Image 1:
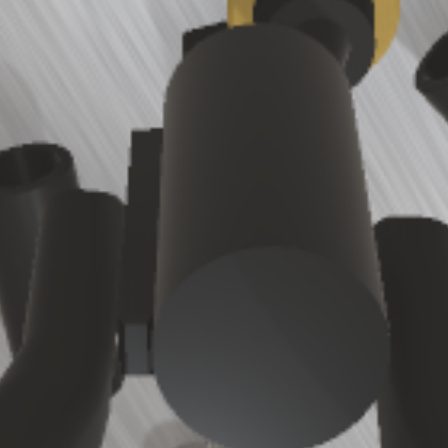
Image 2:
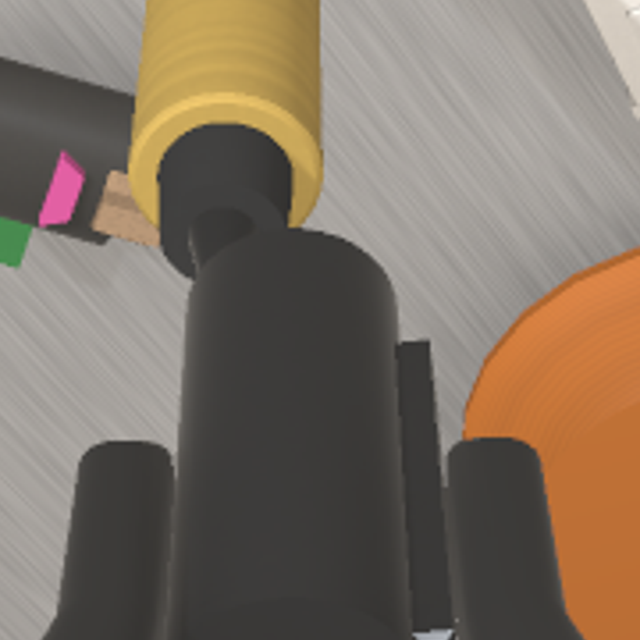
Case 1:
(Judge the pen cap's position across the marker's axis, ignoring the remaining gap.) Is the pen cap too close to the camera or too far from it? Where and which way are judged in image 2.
Too close
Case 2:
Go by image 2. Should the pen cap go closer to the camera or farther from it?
Farther
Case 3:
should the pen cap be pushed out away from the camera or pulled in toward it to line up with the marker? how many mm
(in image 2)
pushed out away from the camera, 1.4 mm
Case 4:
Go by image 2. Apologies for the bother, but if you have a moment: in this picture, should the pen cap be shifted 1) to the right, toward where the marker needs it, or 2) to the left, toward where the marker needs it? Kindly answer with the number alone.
2
